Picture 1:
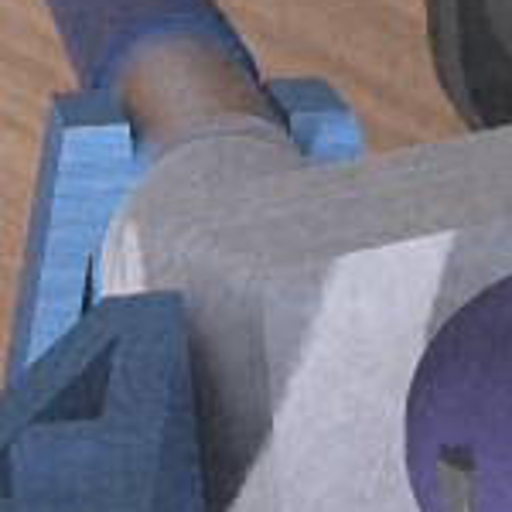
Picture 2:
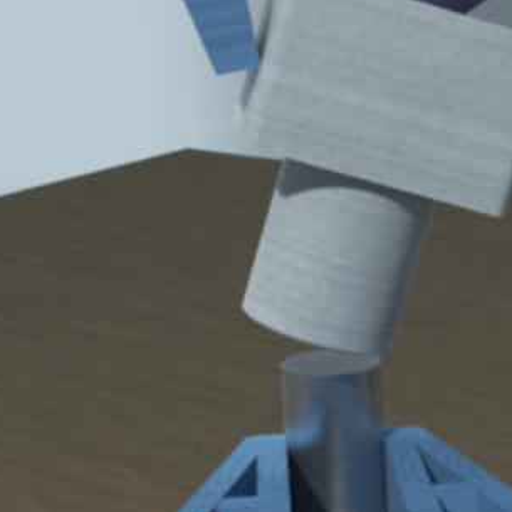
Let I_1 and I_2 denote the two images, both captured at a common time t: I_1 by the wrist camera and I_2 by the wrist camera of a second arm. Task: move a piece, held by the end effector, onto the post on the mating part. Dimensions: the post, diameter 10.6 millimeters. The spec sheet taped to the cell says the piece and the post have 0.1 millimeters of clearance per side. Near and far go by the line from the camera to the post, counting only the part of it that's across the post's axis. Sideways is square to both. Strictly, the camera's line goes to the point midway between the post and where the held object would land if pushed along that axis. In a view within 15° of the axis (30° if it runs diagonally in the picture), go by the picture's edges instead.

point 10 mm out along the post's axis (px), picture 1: (248, 233)
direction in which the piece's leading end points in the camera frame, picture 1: [-0.52, -0.18, 0.83]
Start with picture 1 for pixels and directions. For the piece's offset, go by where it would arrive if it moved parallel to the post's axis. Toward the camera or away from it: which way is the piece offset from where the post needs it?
Away
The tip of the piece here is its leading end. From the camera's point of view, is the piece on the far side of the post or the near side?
The far side
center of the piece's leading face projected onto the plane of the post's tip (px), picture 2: (319, 370)
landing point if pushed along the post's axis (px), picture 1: (208, 244)
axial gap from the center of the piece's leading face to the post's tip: 4 mm
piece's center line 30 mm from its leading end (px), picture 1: (460, 379)
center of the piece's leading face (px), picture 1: (217, 261)
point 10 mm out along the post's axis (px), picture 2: (326, 268)
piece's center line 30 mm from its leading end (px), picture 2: (401, 40)
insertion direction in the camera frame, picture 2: [0.04, 0.96, 0.28]
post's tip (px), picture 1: (228, 195)
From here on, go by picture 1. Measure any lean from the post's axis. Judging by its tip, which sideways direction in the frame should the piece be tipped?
Right
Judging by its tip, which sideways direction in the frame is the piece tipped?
Left
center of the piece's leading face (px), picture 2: (316, 328)
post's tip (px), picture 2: (330, 362)
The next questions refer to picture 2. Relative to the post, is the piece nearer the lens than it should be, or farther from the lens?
Nearer
